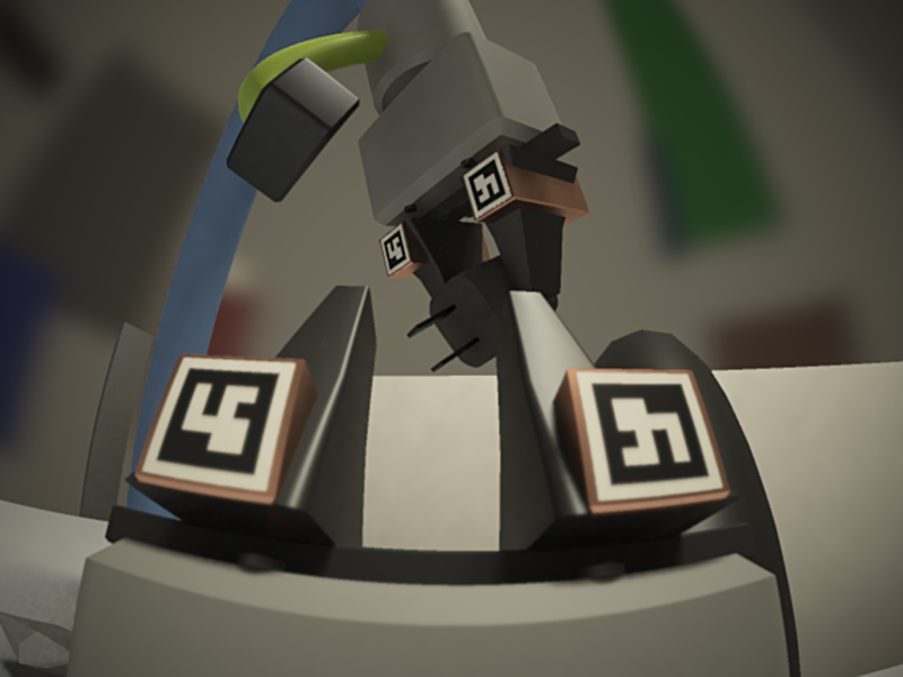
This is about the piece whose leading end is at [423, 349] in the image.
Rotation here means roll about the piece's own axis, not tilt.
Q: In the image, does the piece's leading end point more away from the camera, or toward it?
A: toward

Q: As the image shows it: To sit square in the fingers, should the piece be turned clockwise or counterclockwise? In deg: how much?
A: clockwise, 12 deg
